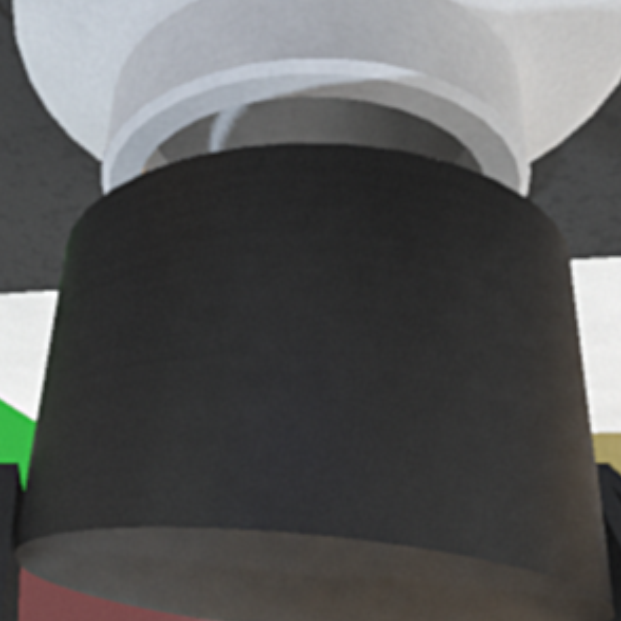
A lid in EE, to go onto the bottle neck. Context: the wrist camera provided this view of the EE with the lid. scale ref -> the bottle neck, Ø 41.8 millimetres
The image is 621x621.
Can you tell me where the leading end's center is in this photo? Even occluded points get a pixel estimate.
(302, 285)
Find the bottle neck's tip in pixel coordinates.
(304, 205)
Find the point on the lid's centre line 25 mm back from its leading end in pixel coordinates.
(294, 549)
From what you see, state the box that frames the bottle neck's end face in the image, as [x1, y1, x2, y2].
[110, 73, 520, 294]
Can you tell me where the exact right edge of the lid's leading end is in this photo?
(561, 292)
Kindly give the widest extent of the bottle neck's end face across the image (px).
410 px
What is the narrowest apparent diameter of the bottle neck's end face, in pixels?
221 px
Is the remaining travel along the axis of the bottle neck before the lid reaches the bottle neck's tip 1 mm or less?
No
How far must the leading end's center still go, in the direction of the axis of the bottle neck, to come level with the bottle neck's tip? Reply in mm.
9.5 mm
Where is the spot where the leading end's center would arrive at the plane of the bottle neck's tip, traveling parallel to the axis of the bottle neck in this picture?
(305, 202)
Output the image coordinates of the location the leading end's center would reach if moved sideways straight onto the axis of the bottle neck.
(301, 288)
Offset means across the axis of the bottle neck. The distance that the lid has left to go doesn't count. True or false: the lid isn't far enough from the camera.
True
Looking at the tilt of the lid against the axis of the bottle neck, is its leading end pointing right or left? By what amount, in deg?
0°
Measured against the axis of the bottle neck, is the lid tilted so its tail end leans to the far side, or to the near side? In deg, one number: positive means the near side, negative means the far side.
0
